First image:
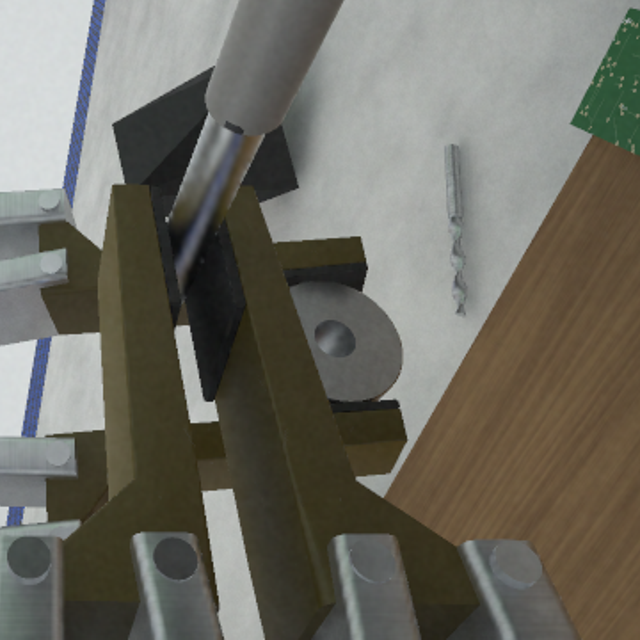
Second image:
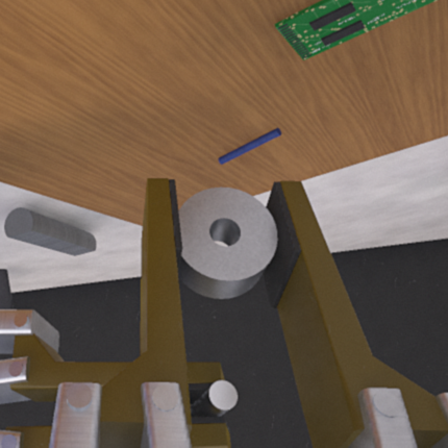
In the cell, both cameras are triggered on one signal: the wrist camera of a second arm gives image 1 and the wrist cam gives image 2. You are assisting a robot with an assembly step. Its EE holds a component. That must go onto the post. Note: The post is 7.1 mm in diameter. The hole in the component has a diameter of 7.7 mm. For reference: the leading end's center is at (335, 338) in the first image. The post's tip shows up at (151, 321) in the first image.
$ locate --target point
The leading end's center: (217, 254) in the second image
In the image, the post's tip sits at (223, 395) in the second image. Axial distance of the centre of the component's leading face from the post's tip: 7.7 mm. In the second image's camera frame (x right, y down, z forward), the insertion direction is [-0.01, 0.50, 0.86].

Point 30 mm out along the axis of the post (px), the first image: (127, 377)
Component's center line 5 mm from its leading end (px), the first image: (325, 350)
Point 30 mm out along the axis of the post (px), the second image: (255, 367)
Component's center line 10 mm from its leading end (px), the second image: (222, 239)
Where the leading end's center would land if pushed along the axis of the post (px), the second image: (211, 265)
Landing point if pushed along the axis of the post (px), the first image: (349, 322)

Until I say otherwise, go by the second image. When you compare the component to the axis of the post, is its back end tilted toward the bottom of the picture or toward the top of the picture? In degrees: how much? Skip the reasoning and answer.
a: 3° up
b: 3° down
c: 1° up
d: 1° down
b

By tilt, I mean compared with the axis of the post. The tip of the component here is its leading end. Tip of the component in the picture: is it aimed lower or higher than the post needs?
higher

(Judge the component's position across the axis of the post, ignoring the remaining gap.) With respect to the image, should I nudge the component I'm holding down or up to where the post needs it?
down

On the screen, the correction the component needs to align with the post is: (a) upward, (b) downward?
(b) downward
